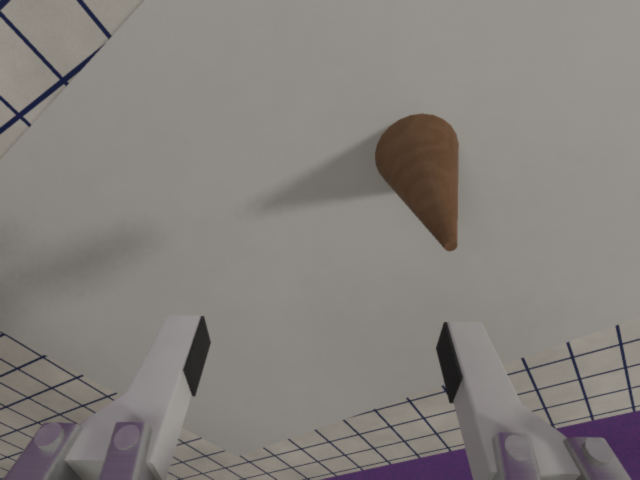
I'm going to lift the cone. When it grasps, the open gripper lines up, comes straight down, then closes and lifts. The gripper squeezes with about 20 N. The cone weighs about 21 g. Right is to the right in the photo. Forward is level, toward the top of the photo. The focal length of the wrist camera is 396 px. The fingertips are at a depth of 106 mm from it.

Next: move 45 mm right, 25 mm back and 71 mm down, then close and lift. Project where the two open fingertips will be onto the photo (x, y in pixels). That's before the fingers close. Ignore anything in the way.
[357, 241] and [497, 244]

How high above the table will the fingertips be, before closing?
43 mm

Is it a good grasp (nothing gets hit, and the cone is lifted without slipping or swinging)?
No.
